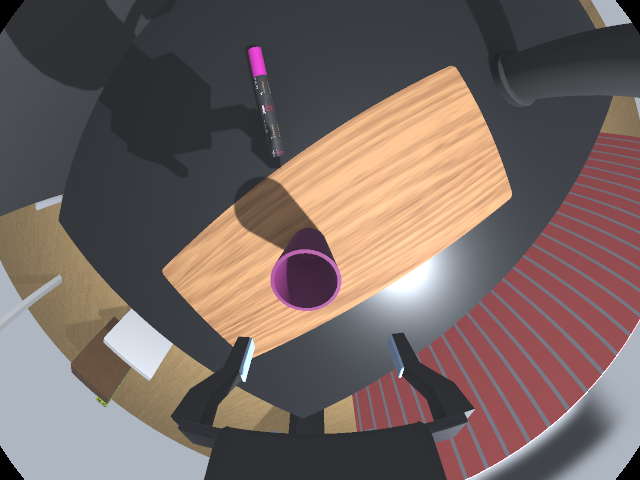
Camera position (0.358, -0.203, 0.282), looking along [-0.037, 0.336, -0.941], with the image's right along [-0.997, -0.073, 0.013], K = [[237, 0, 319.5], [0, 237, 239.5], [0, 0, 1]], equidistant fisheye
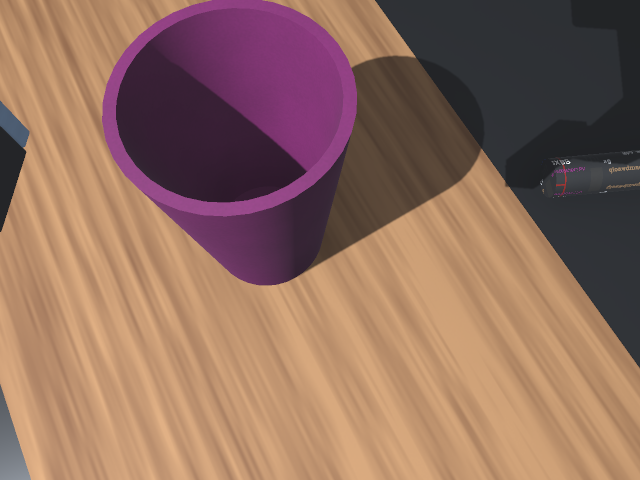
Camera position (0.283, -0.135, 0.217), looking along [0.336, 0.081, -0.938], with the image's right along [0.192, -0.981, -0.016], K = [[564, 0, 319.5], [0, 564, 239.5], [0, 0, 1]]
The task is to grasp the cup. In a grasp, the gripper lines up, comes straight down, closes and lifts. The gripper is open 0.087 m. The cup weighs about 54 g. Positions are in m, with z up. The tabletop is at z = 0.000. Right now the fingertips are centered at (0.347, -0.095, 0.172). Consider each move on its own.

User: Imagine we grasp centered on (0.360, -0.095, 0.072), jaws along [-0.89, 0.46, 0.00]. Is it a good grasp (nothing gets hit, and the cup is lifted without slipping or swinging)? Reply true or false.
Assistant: true

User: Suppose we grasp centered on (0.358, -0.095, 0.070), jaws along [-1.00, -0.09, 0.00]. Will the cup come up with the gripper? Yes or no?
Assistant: Yes

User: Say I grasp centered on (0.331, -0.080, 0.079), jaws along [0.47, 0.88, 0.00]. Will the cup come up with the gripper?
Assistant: No.
